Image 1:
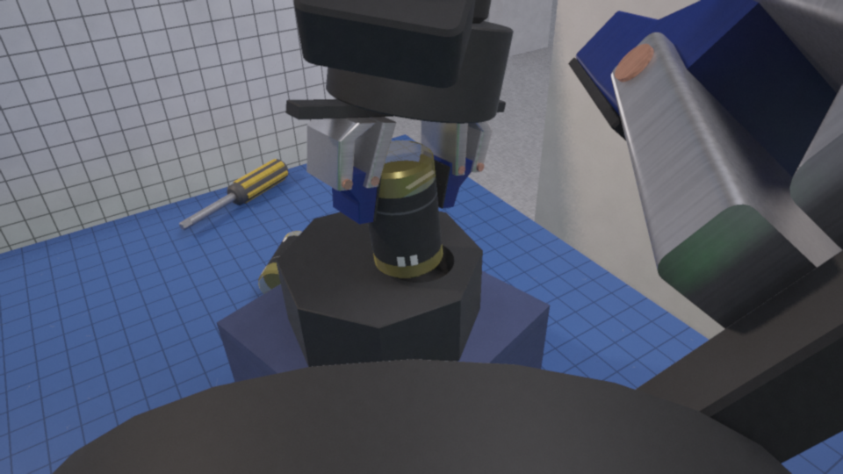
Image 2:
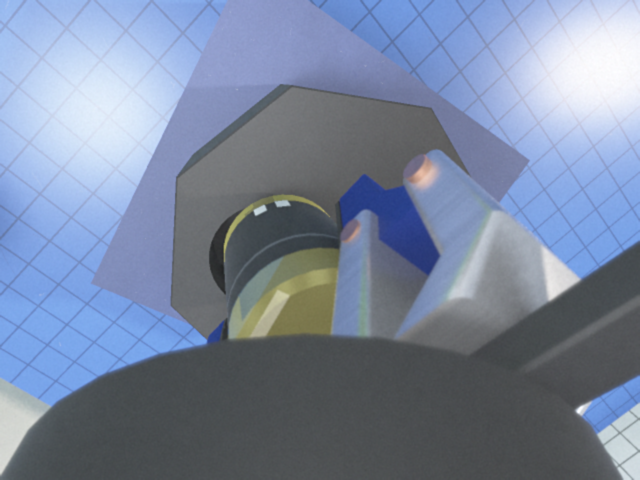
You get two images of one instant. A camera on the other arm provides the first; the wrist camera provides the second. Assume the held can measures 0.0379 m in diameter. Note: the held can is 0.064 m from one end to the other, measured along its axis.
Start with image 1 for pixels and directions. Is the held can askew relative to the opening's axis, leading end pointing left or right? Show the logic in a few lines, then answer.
Leading end at [409, 258]
50 mm back along its center line: [398, 180]
If it were straight, that would be at [405, 179]
The difference has a component of 7.3 px left
At about 1.98 px/mm, that's 7.3 / 1.98 = 3.7 mm
Its tail end leans asin(3.7 / 50) = 4° that way, so its leading end points right
=> Right

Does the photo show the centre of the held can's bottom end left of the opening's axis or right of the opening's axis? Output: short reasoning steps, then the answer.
Leading end at [409, 258], opening at [419, 260]
Gap along the axis ≈ 4.7 mm
Pushed straight in, it lands at [409, 265]
Its miss has a component of 10.4 px left
Scale that way ≈ 1.78 px/mm
Offset = 10.4 / 1.78 = 5.8 mm
=> Left

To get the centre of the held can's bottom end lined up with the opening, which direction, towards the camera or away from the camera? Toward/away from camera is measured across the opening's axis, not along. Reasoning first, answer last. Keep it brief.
Image 1: leading end at [409, 258], opening at [419, 260]
Image 2: leading end at [281, 249], opening at [267, 259]
Let g be the gap along the axis, d the offset away from image 1's camera, and s the offset to the right in image 1
s ≈ -5.8 mm
In image 1 it looks 1.2 mm out along the axis: 0.79 g + 0.61 d + 0.01 s = 1.2
In image 2 it looks -2.7 mm out along the axis: 0.39 g + 0.91 d + 0.14 s = -2.7
Solving: g = 4.8 mm, d = -4.1 mm
=> Away
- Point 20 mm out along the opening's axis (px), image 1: [418, 231]
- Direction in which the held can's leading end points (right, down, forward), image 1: [0.10, 0.81, 0.58]
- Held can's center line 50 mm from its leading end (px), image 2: [314, 326]
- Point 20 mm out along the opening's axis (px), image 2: [270, 284]
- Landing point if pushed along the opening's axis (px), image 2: [280, 244]

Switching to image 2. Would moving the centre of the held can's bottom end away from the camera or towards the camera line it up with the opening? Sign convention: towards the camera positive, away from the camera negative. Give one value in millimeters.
-4.7

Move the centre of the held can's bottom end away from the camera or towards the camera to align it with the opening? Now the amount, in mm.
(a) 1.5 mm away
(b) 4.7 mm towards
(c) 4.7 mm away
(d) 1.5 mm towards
c

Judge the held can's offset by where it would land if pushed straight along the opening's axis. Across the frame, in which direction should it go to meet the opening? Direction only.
left
